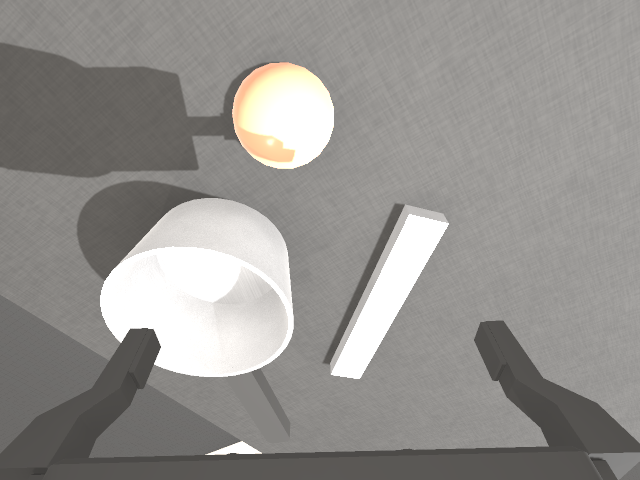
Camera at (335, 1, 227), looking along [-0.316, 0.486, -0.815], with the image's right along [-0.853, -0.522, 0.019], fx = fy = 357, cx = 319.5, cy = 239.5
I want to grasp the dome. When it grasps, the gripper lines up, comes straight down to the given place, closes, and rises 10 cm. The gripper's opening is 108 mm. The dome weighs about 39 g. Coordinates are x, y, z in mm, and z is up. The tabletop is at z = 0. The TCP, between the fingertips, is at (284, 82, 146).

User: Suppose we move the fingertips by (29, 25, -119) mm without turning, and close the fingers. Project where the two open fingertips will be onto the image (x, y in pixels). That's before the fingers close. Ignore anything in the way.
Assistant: (166, 190) and (342, 187)

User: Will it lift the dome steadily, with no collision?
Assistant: No
